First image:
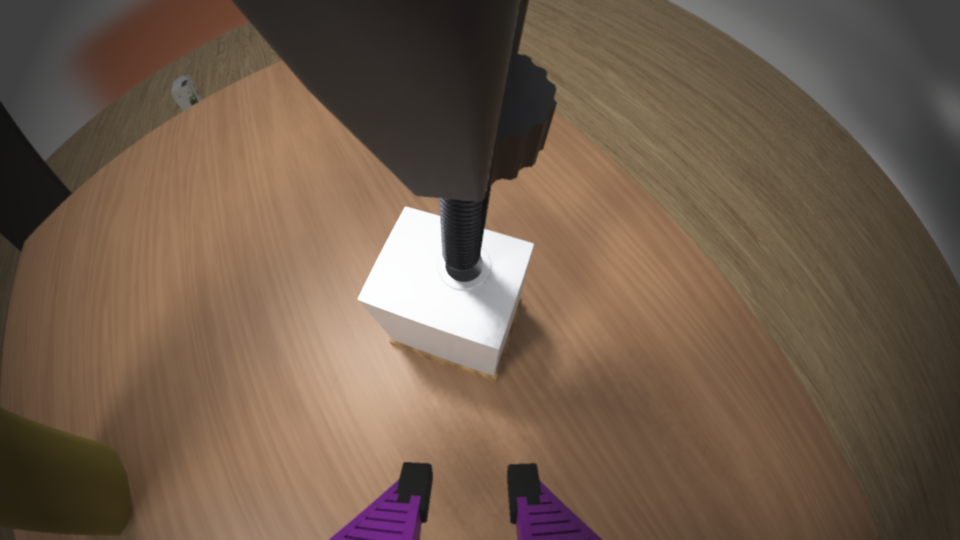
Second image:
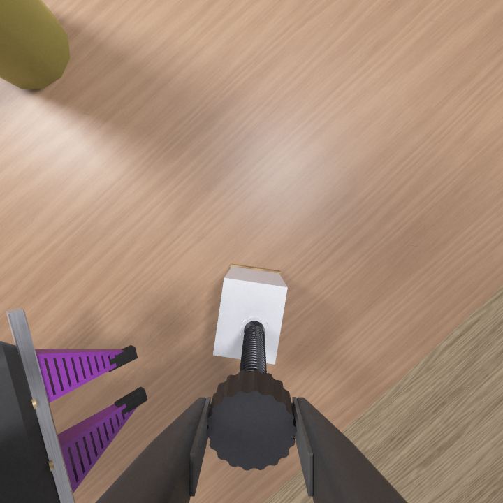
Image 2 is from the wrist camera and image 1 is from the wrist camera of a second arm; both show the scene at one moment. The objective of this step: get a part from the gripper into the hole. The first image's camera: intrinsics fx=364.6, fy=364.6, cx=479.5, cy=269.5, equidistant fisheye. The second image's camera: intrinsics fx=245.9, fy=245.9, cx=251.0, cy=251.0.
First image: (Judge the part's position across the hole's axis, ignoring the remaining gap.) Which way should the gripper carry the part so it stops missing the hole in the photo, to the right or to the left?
It should carry it to the right.
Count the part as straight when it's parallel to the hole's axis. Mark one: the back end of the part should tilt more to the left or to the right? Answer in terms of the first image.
left
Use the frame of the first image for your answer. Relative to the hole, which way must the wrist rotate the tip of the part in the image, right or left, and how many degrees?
Right, 4 degrees
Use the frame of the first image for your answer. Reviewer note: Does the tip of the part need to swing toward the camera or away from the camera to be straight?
The tip needs to swing 2° toward the camera.
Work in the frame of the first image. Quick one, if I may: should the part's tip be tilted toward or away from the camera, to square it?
Toward
